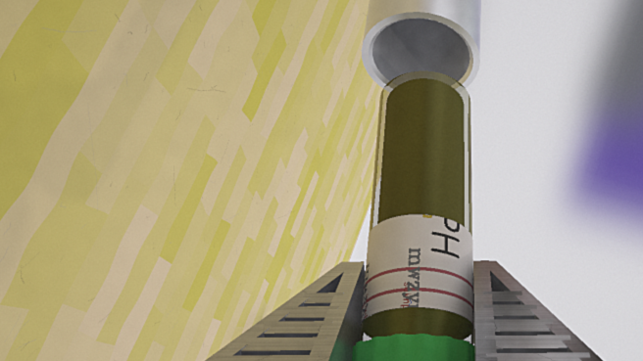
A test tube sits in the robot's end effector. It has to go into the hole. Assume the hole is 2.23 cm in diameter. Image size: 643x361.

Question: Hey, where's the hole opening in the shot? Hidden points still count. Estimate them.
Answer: (421, 60)
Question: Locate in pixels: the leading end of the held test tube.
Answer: (425, 99)
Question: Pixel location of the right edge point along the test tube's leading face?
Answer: (466, 102)
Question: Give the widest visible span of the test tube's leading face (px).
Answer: 81 px
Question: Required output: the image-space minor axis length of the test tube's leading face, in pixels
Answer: 54 px
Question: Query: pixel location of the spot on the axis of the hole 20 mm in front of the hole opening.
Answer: (415, 127)
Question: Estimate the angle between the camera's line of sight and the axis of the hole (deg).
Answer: 44°
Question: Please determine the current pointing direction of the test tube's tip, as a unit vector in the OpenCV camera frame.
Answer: [-0.01, -0.87, 0.50]
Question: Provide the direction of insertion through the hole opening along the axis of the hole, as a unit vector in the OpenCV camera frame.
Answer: [0.02, -0.85, 0.52]
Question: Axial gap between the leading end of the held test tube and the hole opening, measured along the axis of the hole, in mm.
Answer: 10 mm
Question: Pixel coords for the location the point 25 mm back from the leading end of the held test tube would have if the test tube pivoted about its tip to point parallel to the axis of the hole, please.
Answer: (418, 191)
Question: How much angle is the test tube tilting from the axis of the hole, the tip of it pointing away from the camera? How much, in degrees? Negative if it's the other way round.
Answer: -1
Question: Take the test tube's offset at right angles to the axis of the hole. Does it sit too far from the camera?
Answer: Yes.
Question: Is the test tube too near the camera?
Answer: No
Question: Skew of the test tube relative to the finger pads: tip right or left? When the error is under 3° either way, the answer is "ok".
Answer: ok
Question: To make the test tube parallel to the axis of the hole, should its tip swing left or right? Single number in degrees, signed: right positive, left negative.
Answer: 2
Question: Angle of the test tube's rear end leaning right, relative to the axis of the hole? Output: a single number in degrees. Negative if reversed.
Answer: 2
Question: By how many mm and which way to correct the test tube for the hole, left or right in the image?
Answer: 2 mm left
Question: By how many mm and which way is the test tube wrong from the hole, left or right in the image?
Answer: 2 mm right
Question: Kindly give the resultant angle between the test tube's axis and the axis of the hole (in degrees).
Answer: 2°
